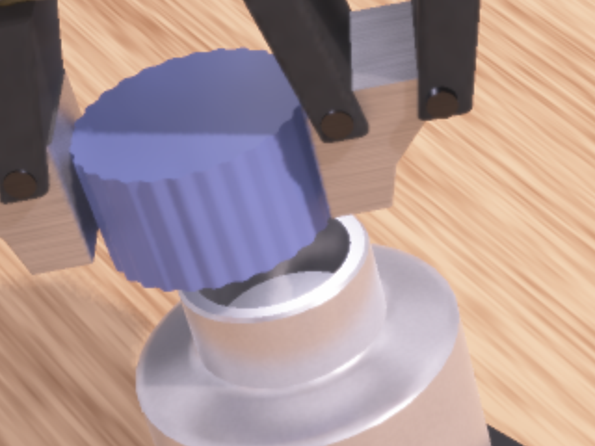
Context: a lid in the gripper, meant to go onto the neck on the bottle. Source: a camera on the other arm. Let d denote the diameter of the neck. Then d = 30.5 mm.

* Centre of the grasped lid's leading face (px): (224, 219)
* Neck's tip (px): (271, 257)
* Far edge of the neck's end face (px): (255, 207)
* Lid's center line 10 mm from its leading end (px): (205, 165)
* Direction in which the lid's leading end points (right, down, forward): [0.18, 0.81, 0.55]
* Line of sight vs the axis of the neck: 55°
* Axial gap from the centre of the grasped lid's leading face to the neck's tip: 8.6 mm
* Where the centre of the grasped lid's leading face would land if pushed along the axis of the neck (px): (238, 263)
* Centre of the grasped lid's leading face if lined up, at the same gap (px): (258, 212)

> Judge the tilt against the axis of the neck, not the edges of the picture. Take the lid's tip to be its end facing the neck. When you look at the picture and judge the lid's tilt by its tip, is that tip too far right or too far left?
The tip is too far right.

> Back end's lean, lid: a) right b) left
b

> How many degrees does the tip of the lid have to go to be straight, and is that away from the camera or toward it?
2°, away from the camera

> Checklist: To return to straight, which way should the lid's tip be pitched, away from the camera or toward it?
The tip should be pitched 2° away from the camera.

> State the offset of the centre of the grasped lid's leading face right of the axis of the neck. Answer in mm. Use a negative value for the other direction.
-5.2

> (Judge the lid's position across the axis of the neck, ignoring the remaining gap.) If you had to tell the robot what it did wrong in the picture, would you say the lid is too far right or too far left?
I'd say it's too far left.
